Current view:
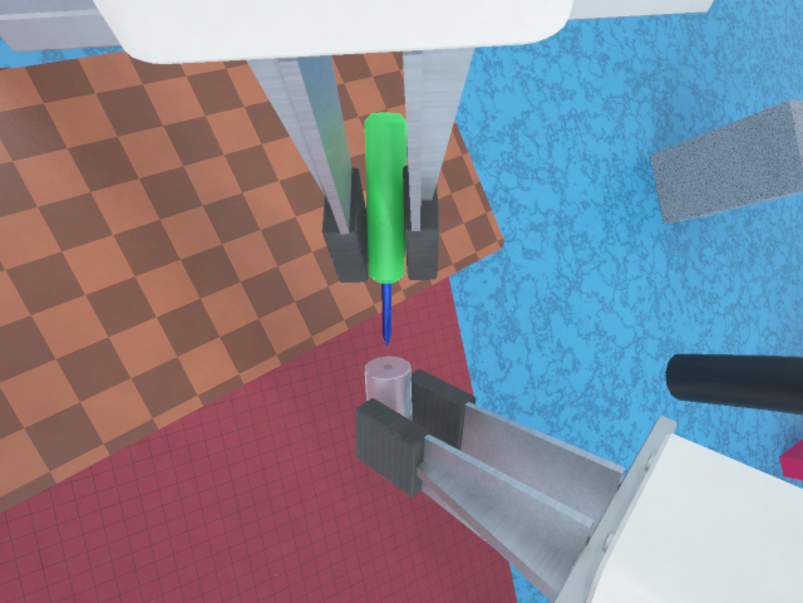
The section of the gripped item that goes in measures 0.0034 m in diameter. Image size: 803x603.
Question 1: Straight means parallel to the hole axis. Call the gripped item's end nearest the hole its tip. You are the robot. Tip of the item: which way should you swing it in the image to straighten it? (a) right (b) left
a
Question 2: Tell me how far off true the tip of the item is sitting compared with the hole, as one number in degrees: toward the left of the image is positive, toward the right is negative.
2°
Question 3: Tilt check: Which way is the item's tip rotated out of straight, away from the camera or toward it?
The tip is rotated 5° away from the camera.
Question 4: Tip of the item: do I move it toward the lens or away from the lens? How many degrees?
Toward the lens, 5°
